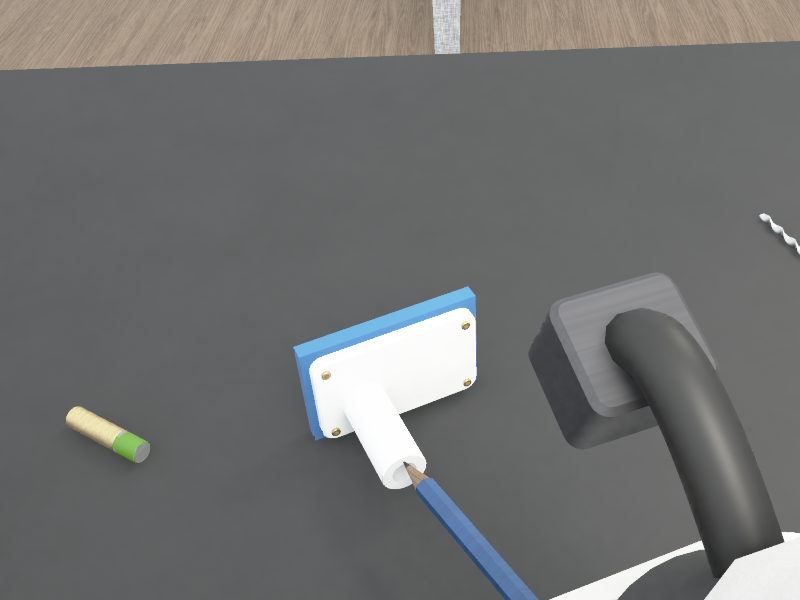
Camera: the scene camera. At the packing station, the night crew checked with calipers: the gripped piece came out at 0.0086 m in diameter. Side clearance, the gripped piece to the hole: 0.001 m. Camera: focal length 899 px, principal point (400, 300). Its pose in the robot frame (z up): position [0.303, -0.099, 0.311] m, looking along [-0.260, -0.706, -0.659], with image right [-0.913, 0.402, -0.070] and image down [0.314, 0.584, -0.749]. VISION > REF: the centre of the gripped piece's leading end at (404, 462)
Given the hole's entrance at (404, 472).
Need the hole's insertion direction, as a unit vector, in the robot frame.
[0.00, -1.00, 0.00]
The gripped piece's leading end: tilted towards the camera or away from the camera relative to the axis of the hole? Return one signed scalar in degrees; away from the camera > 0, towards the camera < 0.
1
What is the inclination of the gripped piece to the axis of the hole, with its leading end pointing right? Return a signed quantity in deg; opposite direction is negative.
-9
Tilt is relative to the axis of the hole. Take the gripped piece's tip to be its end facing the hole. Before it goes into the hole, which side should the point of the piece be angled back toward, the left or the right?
It should be angled back toward the right.
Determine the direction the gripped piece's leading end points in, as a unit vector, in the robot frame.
[0.14, -0.99, -0.06]
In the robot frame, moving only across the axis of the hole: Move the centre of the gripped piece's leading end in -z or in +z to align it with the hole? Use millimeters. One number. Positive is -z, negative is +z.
7
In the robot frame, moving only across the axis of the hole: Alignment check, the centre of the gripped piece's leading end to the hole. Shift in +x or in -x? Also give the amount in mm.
0 mm
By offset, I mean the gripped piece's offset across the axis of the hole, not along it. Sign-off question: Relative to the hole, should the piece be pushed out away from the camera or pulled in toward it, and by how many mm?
Out away from the camera, 6 mm
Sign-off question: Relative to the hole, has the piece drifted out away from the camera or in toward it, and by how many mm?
In toward the camera, 6 mm
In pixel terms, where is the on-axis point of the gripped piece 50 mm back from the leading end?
(477, 548)
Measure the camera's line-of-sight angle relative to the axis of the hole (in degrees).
54 deg
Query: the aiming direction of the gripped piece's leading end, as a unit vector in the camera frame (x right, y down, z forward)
[-0.52, -0.49, 0.70]
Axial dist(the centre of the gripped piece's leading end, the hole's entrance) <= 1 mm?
yes
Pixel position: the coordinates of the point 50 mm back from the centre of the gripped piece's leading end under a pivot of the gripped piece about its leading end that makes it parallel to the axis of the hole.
(460, 561)
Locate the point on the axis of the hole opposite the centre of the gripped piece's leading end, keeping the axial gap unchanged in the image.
(404, 472)
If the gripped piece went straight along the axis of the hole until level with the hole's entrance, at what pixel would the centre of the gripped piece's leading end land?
(403, 461)
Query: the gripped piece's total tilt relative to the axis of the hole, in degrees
9 deg
